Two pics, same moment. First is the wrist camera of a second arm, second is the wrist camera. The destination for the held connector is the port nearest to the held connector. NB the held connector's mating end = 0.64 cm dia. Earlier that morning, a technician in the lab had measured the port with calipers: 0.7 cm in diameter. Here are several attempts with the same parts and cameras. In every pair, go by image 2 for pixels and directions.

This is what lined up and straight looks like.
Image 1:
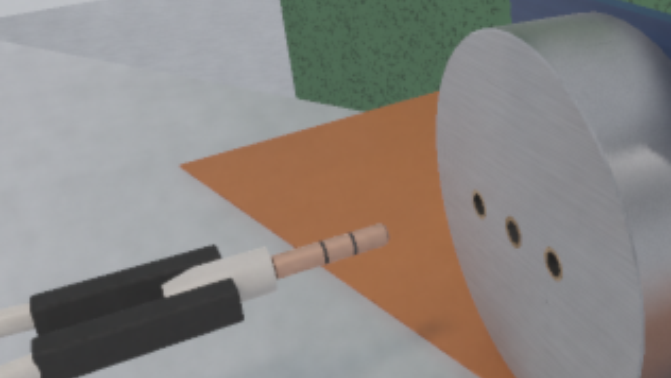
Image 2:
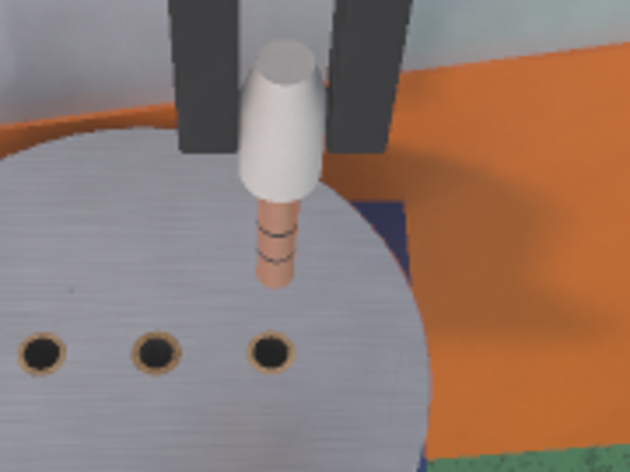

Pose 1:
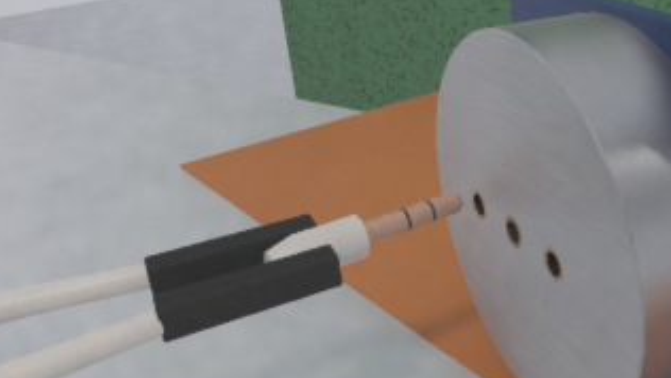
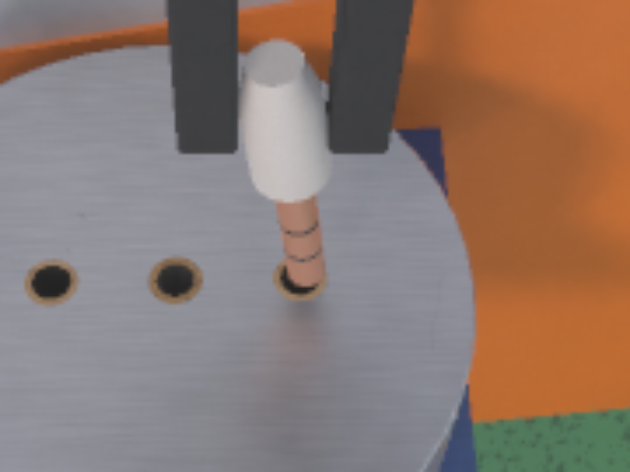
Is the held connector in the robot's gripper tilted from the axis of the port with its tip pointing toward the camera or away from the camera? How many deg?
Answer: Away, 1°
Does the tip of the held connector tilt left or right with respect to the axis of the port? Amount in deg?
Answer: Right, 6°
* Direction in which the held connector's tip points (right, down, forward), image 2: [0.12, 0.46, 0.88]

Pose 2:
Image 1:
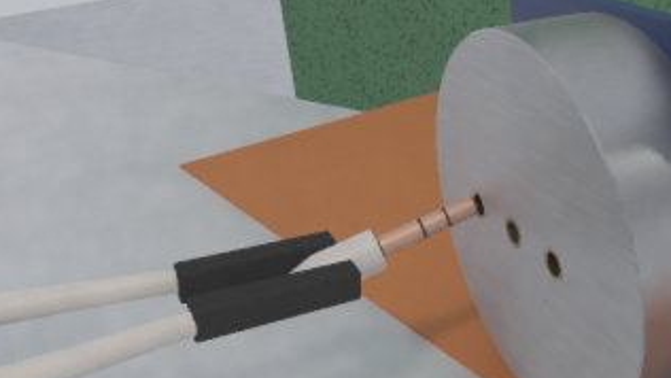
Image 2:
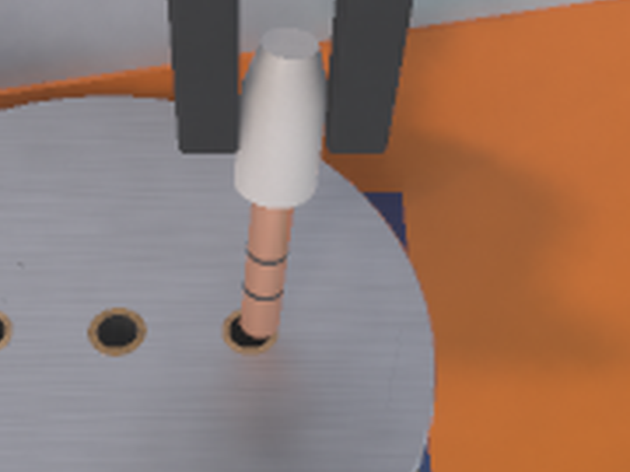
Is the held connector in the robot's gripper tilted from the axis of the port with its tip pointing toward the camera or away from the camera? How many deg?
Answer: Toward, 11°
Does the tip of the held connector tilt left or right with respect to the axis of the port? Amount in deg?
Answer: Left, 3°
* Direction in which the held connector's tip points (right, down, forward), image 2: [-0.07, 0.69, 0.72]

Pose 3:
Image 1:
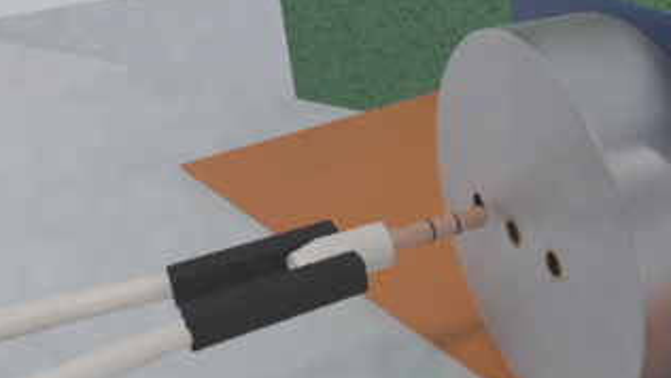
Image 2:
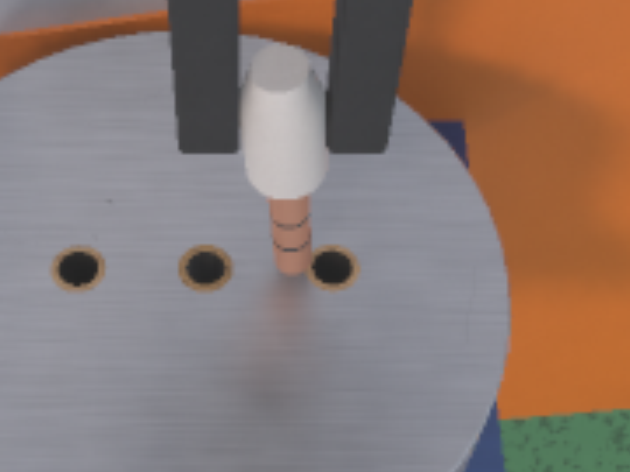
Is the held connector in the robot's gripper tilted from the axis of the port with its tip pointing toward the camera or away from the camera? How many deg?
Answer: Away, 5°
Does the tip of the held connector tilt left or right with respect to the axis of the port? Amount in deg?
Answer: Right, 4°
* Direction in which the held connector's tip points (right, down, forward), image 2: [0.07, 0.40, 0.91]

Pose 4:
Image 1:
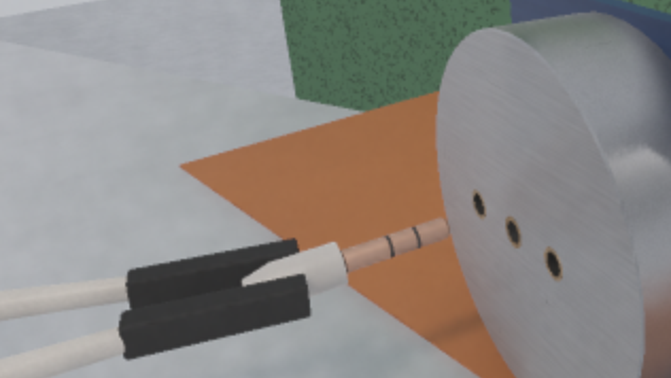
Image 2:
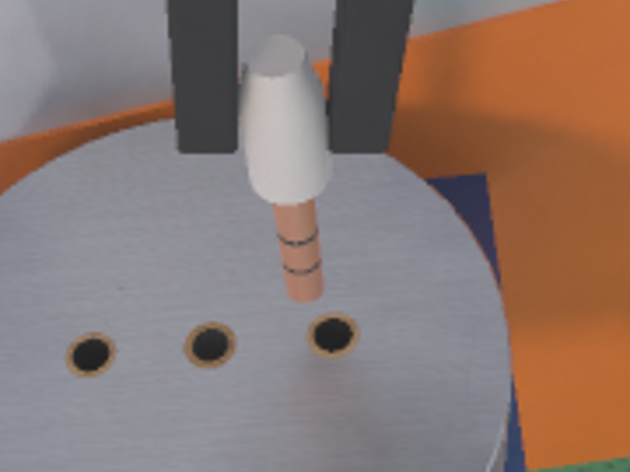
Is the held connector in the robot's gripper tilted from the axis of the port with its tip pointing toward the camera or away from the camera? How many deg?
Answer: Toward, 2°
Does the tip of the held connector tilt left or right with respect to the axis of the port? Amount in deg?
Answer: Left, 2°
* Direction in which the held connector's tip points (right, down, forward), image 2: [0.11, 0.53, 0.84]

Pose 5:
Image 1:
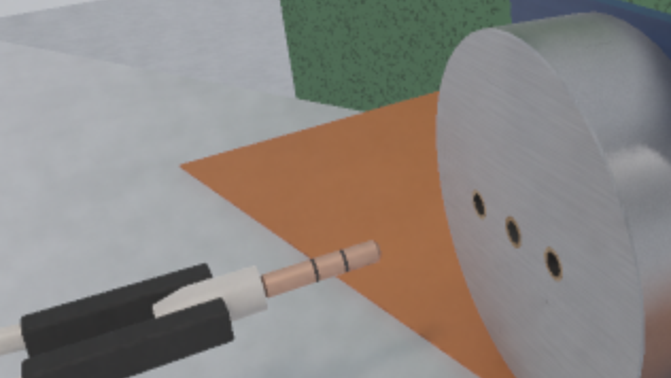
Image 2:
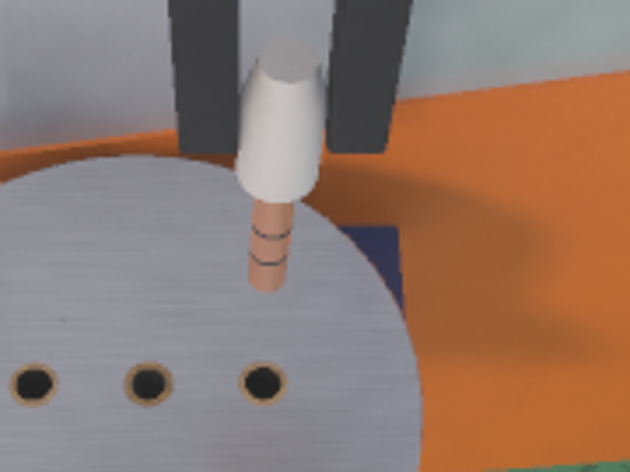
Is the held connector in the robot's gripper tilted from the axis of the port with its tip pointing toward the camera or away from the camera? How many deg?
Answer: Toward, 1°
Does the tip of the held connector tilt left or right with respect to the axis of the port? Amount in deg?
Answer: Left, 2°
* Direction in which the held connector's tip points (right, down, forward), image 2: [-0.04, 0.48, 0.87]
